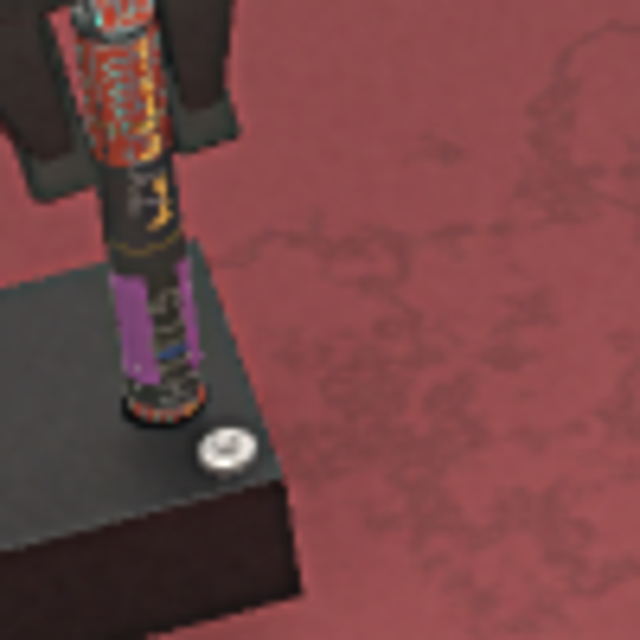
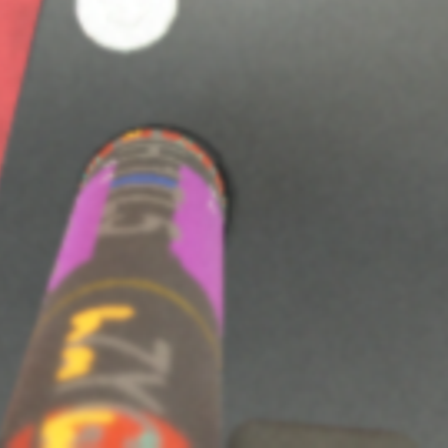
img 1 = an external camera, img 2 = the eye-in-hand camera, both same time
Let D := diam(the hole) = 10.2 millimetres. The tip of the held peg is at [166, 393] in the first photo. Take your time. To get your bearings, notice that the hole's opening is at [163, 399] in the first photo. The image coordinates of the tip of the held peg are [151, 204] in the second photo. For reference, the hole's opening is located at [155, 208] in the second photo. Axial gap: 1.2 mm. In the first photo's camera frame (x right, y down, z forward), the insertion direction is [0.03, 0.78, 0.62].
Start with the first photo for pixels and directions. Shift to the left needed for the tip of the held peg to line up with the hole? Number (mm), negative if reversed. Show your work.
Leading end at [166, 393], hole at [163, 399]
Gap along the axis ≈ 1.2 mm
Pushed straight in, it lands at [167, 401]
Its miss has a component of 3.8 px to the right
Scale that way ≈ 8.43 px/mm
Offset = 3.8 / 8.43 = 0.5 mm
=> 0.5
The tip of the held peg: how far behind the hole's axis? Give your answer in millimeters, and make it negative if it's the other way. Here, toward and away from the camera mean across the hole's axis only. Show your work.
The first photo: leading end at [166, 393], hole at [163, 399]
The second photo: leading end at [151, 204], hole at [155, 208]
Let g be the gap along the axis, d the offset away from the first photo's camera, and s the offset to the right in the first photo
s ≈ 0.5 mm
In the first photo it looks 0.6 mm out along the axis: 0.74 g + 0.67 d = 0.6
In the second photo it looks -0.2 mm out along the axis: 0.31 g + 0.92 d - 0.24 s = -0.2
Solving: g = 1.3 mm, d = -0.5 mm
=> -0.5
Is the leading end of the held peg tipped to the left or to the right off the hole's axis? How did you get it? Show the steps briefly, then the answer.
Leading end at [166, 393]
50 mm back along its center line: [120, 75]
If it were straight, that would be at [108, 74]
The difference has a component of 12.0 px to the right
At about 8.84 px/mm, that's 12.0 / 8.84 = 1.4 mm
Its back end leans asin(1.4 / 50) = 2° that way, so its leading end points to the left
=> left
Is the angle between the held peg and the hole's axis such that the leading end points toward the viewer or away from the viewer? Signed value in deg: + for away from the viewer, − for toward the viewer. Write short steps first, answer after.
Leading end at [166, 393]
50 mm back along its center line: [120, 75]
If it were straight, that would be at [108, 74]
The difference has a component of 2.7 px toward the viewer
At about 5.45 px/mm, that's 2.7 / 5.45 = 0.5 mm
Its back end leans asin(0.5 / 50) = 1° that way, so its leading end points away from the viewer
=> 1
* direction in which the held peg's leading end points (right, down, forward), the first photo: [0.00, 0.78, 0.62]
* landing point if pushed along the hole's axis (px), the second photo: [151, 198]
